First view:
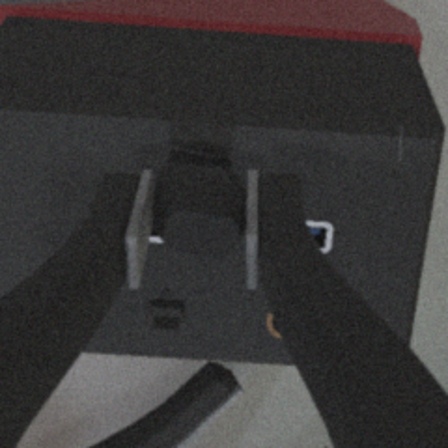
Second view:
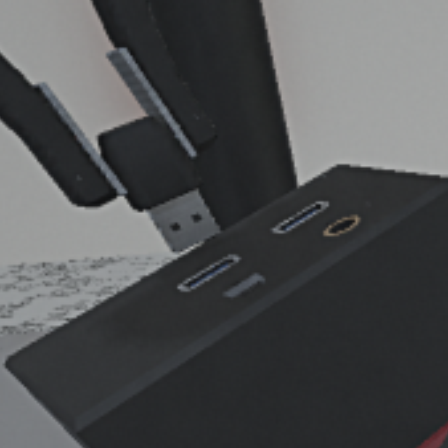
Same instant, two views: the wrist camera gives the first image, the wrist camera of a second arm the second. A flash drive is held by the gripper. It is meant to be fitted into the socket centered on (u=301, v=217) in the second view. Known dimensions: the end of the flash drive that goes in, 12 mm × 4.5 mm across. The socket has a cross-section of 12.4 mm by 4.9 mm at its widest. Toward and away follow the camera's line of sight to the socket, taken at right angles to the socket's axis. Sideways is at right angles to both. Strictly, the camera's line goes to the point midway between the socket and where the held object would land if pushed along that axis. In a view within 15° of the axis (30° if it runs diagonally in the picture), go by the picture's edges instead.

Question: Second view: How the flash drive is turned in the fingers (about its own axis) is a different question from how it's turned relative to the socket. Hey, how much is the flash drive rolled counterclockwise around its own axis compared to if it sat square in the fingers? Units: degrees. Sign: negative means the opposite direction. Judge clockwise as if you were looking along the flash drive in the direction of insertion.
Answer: -12
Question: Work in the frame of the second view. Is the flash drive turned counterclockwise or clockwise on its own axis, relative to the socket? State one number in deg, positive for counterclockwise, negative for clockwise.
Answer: -8
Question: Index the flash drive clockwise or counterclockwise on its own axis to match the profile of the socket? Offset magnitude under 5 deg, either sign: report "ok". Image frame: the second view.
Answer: counterclockwise
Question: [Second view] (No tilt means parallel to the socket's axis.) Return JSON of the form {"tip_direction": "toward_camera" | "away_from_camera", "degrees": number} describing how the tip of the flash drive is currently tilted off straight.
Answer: {"tip_direction": "toward_camera", "degrees": 3}
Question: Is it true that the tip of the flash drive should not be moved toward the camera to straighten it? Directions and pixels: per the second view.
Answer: Yes
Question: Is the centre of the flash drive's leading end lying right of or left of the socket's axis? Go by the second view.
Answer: left
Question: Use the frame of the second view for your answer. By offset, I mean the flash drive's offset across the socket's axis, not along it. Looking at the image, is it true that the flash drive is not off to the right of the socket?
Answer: Yes
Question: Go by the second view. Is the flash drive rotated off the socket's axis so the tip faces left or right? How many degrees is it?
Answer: 3 deg left
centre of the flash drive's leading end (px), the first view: x=198, y=164
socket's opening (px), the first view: x=296, y=235
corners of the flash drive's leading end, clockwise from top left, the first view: x=170, y=148, x=231, y=159, x=227, y=179, x=166, y=170
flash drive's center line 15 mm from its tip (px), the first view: x=200, y=197
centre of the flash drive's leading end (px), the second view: x=197, y=242
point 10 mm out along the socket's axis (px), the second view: x=279, y=180
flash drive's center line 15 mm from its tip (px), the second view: x=162, y=185
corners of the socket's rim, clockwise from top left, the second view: x=275, y=229, x=316, y=204, x=326, y=205, x=284, y=231
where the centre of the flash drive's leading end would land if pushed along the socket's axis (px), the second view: x=204, y=252
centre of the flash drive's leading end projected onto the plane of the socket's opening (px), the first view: x=199, y=158
